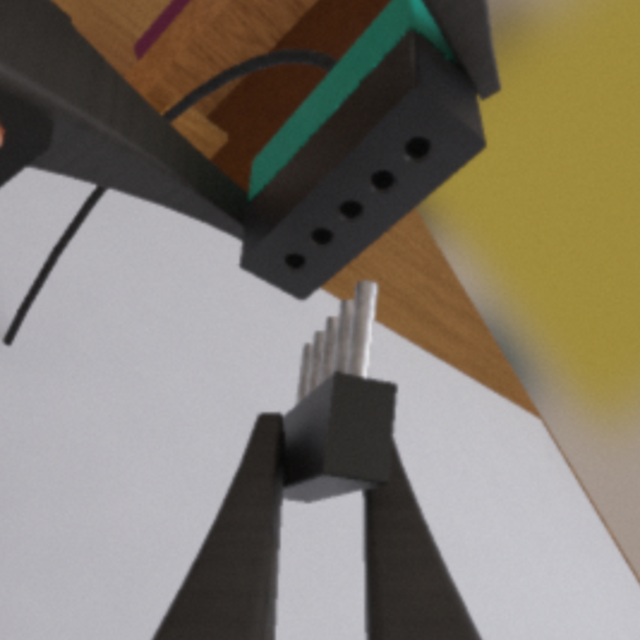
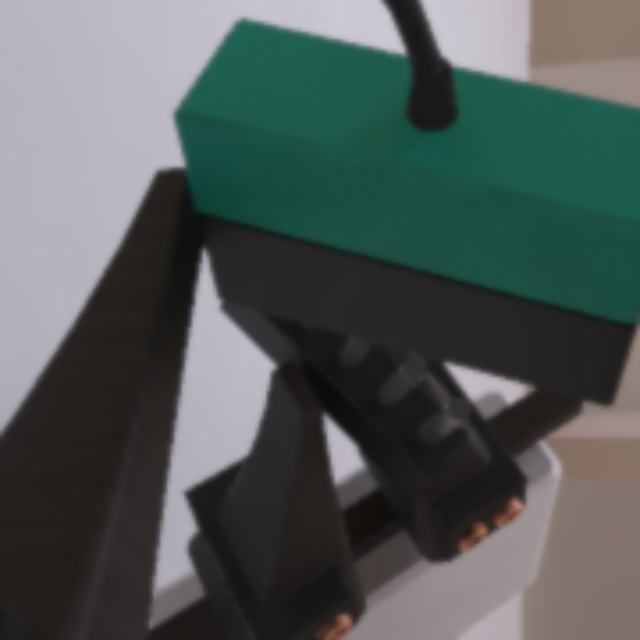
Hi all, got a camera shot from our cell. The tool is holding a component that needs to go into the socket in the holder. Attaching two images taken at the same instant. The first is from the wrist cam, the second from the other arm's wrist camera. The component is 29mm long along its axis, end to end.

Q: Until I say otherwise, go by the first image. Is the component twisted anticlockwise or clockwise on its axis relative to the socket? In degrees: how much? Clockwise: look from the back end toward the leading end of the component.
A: 22° anticlockwise
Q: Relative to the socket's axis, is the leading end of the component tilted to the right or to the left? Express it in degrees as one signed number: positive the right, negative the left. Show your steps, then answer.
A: Leading end at (335, 319)
20 mm back along its center line: (321, 436)
If it were straight, that would be at (333, 421)
The difference has a component of 12.5 px to the left
At about 6.47 px/mm, that's 12.5 / 6.47 = 1.9 mm
Its back end leans asin(1.9 / 20) = 5° that way, so its leading end points to the right
=> +5
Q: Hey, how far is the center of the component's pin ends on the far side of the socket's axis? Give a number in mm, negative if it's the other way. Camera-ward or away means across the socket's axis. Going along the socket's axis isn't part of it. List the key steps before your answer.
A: The first image: leading end at (335, 319), socket at (350, 211)
The second image: leading end at (373, 325), socket at (427, 296)
Let g be the gap along the axis, d the offset away from the first image's camera, and s the offset to the right in the first image
s ≈ -2.5 mm
In the first image it looks 17.6 mm out along the axis: 0.65 g + 0.76 d + 0.01 s = 17.6
In the second image it looks 4.0 mm out along the axis: 0.55 g - 0.69 d - 0.47 s = 4.0
Solving: g = 16.5 mm, d = 9.1 mm
=> +9.1
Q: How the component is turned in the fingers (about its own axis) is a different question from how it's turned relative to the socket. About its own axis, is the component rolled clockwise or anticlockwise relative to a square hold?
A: clockwise
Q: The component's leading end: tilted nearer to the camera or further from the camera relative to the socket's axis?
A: nearer
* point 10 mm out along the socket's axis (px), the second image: (425, 340)
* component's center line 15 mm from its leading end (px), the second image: (349, 356)
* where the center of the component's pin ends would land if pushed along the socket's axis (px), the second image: (369, 252)
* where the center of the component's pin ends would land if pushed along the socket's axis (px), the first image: (336, 250)
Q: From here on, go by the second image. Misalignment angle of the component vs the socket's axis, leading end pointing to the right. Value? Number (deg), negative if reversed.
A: +15
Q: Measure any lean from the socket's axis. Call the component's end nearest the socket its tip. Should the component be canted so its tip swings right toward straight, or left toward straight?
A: Left
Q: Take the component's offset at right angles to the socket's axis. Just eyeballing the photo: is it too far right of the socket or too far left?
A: It's too far left.
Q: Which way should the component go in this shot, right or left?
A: It should go right.
